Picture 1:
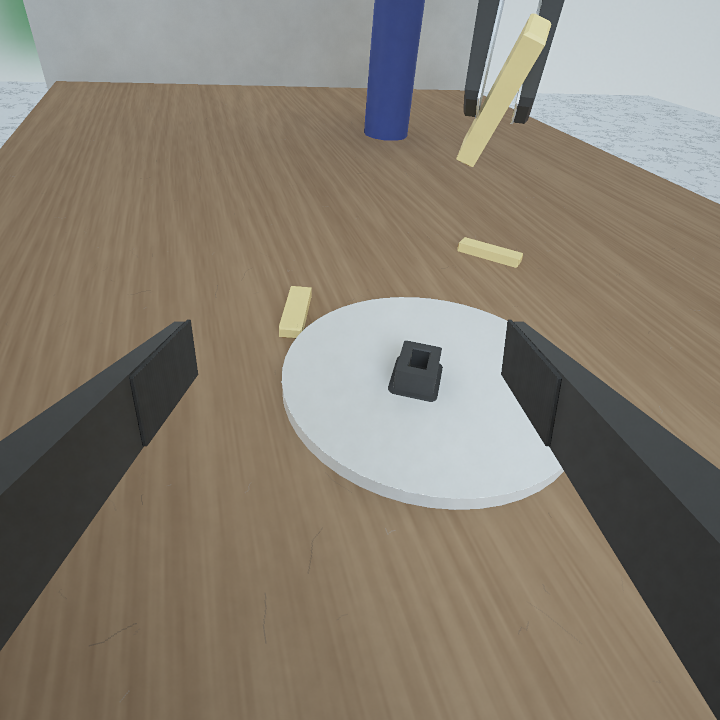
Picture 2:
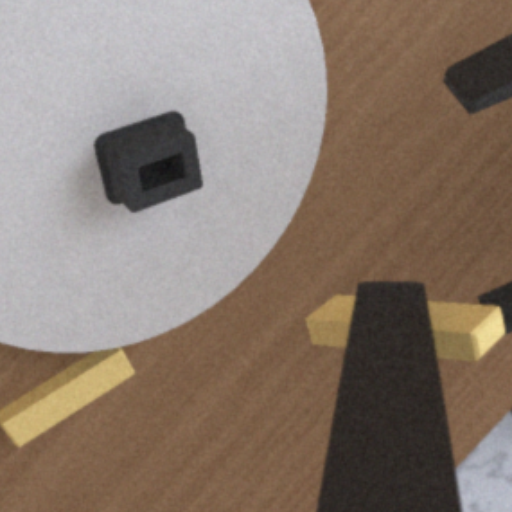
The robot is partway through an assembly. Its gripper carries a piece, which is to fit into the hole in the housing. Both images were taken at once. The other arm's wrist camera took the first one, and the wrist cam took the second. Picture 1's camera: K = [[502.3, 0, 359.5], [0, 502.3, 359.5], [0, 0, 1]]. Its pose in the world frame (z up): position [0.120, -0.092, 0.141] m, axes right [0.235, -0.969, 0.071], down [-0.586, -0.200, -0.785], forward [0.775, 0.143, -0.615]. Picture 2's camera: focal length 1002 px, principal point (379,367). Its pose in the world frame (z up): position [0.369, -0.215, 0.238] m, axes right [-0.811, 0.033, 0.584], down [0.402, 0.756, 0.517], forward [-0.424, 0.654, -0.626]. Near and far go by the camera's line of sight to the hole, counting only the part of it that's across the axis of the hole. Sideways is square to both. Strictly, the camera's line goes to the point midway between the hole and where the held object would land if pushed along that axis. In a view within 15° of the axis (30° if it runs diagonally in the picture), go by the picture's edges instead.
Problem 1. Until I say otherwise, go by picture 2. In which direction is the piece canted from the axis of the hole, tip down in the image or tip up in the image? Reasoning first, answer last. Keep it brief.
Tip at (321,318)
30 mm back along its center line: (444,329)
If it were straight, that would be at (409,397)
The difference has a component of 73.9 px up in the image
At about 5.36 px/mm, that's 73.9 / 5.36 = 13.8 mm
Its tail end leans asin(13.8 / 30) = 27° that way, so its tip points down in the image
=> down
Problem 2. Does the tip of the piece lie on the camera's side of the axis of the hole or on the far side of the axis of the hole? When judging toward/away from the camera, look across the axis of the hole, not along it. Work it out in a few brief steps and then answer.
Picture 2: tip at (321,318), hole at (162,173)
Picture 1: tip at (467,154), hole at (419,358)
Let g be the gap along the axis, d the offset away from picture 2's camera, and s the offset downward in picture 2
s ≈ 0.7 mm
In picture 2 it looks 42.4 mm out along the axis: 0.57 g + 0.82 d = 42.4
In picture 1 it looks 65.5 mm out along the axis: 0.8 g - 0.31 d + 0.51 s = 65.5
Solving: g = 79.9 mm, d = -3.9 mm
=> camera's side
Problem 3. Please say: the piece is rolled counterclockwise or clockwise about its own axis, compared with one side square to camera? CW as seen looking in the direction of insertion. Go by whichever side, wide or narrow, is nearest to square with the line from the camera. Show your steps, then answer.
Across its tip, its midline runs from (319,309) to (324,328)
Square to the camera, that would run from (322,308) to (320,329)
So it's rolled about 30° counterclockwise
=> counterclockwise
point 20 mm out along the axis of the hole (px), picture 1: (427,317)
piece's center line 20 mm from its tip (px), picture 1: (499,98)
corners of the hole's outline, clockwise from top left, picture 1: (413,348), (430,351), (426,369), (408,365)
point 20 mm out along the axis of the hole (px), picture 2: (199,205)
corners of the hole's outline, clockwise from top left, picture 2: (138,168), (181,153), (185,178), (143,193)
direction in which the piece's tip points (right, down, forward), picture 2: [-0.80, -0.10, 0.59]
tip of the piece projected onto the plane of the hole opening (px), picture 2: (150,166)
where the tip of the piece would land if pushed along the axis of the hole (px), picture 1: (428,355)
